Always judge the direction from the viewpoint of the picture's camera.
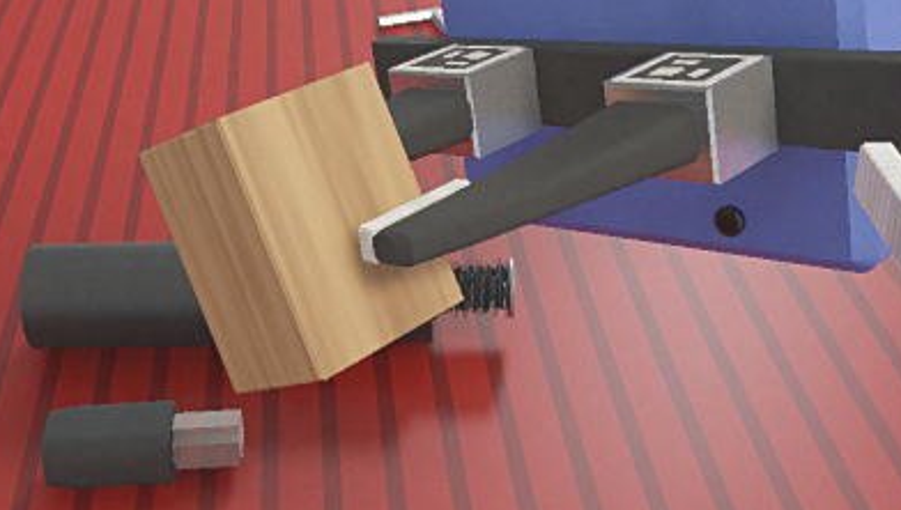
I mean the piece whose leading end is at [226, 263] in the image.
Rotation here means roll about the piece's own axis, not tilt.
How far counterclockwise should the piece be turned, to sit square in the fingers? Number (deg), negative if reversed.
-18
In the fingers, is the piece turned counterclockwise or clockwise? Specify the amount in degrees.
counterclockwise, 18°
